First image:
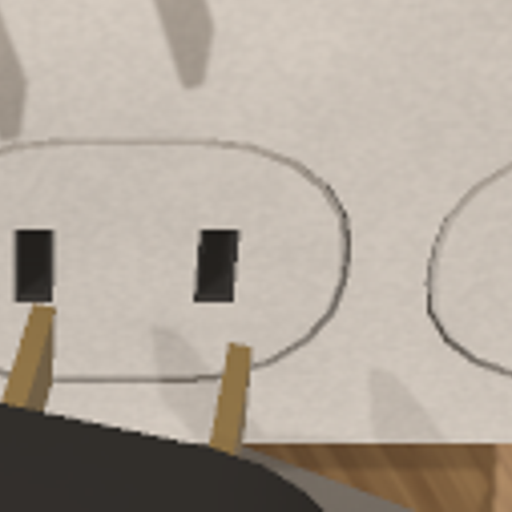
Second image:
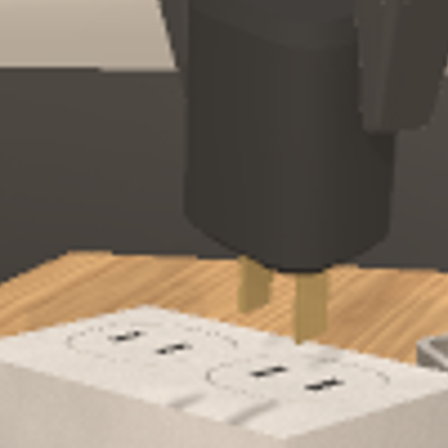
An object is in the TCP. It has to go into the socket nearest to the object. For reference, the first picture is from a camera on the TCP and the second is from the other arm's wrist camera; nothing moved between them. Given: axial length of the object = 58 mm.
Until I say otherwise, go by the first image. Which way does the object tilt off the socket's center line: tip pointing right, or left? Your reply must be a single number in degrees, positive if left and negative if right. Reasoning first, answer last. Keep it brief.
Tip at [139, 359]
10 mm back along its center line: [111, 476]
If it were straight, that would be at [152, 502]
The difference has a component of 38.8 px left
At about 16.63 px/mm, that's 38.8 / 16.63 = 2.3 mm
Its tail end leans asin(2.3 / 10) = 13° that way, so its tip points right
Answer: -13
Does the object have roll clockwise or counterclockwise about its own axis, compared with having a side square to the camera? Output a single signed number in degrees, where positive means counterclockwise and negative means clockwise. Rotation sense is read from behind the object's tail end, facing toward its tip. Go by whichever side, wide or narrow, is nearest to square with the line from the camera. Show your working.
Across its tip, its midline runs from [32, 337] to [249, 382]
Square to the camera, that would run from [34, 326] to [247, 393]
So it's rolled about 8° counterclockwise
Answer: 8
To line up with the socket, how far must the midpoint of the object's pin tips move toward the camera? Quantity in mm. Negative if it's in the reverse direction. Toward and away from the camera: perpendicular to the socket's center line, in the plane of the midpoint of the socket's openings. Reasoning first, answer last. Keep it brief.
The first image: tip at [139, 359], socket at [125, 266]
The second image: tip at [281, 323], socket at [296, 378]
Let g be the gap along the axis, d the offset away from the first image's camera, and s the offset to the right in the first image
s ≈ 0.5 mm
In the first image it looks 5.7 mm out along the axis: 0.77 g + 0.64 d = 5.7
In the second image it looks -2.3 mm across the axis (right is positive): 0.63 d - 0.78 s = -2.3
Solving: g = 9.9 mm, d = -3.0 mm
Answer: -3.0
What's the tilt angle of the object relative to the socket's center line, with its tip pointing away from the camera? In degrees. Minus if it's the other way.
12
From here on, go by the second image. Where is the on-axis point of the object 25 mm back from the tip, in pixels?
[288, 187]
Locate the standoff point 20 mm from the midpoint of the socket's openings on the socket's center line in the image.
[294, 260]
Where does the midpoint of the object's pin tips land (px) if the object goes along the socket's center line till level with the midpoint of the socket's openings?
[282, 381]
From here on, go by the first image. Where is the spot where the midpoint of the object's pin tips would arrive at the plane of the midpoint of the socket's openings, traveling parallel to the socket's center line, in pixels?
[129, 235]
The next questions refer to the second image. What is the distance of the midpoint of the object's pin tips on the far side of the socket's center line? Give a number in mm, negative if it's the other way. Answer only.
-2.1
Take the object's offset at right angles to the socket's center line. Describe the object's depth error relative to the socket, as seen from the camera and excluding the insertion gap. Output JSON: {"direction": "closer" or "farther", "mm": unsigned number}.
{"direction": "closer", "mm": 2.1}
